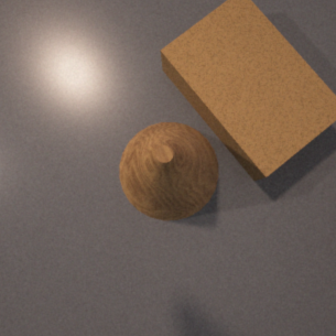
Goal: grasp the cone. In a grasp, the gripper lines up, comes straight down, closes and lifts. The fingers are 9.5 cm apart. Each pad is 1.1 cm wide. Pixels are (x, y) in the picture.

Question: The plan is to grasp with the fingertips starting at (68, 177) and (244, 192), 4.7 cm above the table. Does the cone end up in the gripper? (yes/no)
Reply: no
